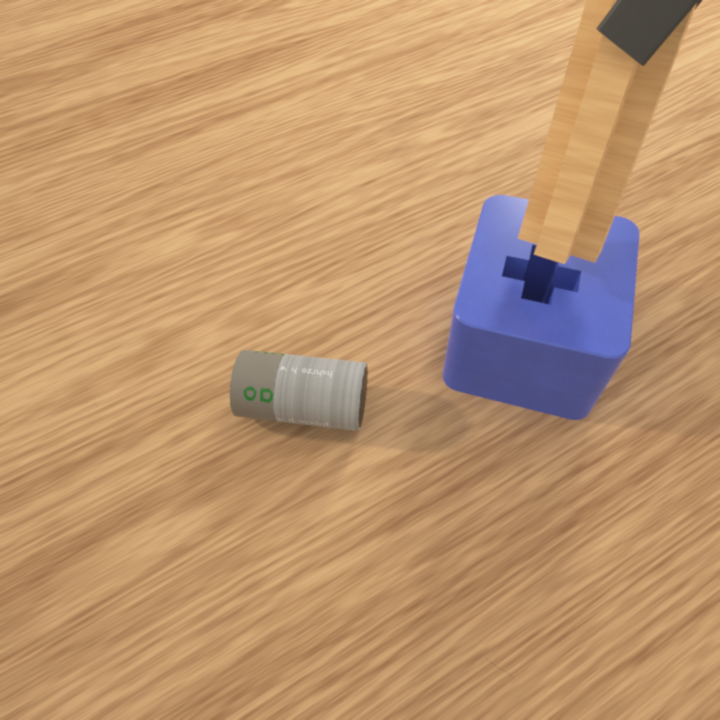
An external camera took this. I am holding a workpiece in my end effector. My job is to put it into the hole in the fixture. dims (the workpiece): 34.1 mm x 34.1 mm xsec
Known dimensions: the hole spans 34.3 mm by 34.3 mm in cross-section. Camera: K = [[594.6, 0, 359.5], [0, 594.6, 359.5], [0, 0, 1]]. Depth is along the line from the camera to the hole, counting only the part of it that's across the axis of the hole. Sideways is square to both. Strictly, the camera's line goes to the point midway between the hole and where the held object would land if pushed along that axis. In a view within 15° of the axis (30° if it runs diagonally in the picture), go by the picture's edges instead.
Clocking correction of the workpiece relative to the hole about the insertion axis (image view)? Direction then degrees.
CCW 13 deg

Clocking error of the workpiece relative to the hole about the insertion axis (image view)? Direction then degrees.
CW 13 deg

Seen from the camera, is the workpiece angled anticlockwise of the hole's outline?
No

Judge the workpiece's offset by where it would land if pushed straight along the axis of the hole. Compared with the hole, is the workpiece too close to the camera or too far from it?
Too far

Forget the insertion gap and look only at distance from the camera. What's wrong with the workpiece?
Too far from the camera.

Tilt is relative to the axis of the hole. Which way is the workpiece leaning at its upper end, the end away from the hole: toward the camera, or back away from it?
Back away from it

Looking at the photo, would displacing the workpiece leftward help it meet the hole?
Yes
